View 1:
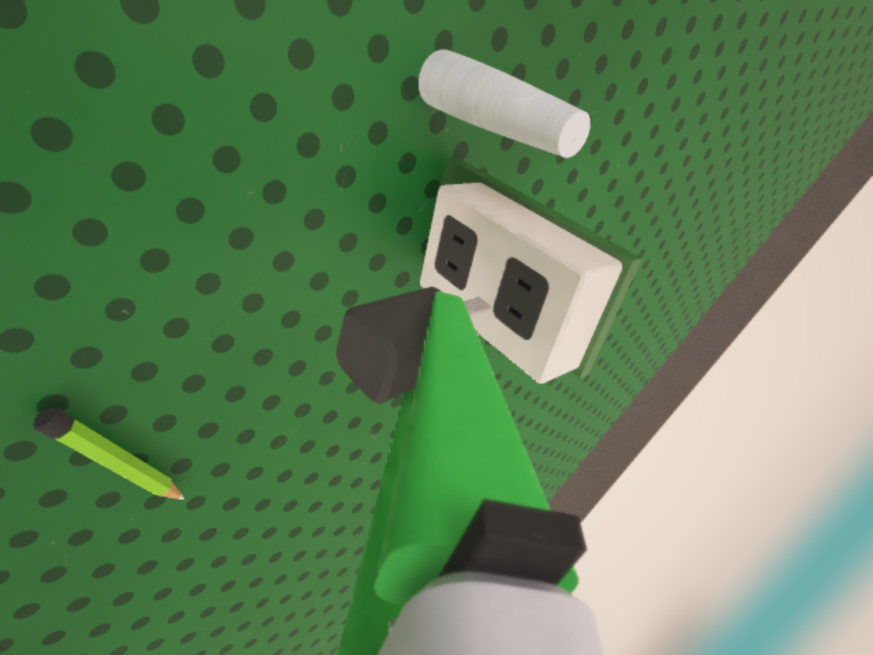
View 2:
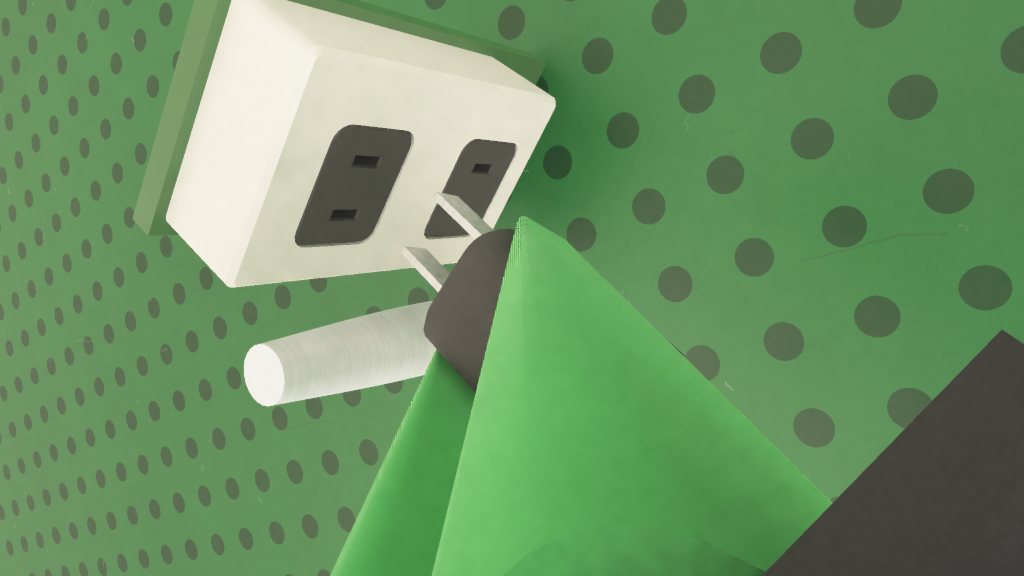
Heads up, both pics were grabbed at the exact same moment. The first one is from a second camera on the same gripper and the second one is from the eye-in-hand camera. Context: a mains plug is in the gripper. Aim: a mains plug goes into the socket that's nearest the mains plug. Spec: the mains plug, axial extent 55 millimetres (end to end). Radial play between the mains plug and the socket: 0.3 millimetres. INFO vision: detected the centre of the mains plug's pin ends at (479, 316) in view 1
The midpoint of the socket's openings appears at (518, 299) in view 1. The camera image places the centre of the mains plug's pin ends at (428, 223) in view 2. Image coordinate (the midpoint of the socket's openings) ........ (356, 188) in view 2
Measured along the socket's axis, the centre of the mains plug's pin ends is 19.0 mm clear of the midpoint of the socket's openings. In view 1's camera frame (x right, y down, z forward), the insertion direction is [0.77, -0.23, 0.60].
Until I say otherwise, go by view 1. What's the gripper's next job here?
Swing the mains plug's rear end 5 degrees away from the camera, pivoting on its leading end. Roll it 6 degrees counterclockwise, as seen from its rear end. Move the mains plug 0.2 cm up in the image and 0.4 cm toward the camera. Then guide it straight in.
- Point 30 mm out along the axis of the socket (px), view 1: (461, 315)
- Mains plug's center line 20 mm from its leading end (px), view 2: (492, 287)
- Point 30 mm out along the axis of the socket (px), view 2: (453, 272)
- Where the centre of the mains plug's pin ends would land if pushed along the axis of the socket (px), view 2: (367, 172)
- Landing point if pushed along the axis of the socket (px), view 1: (514, 306)
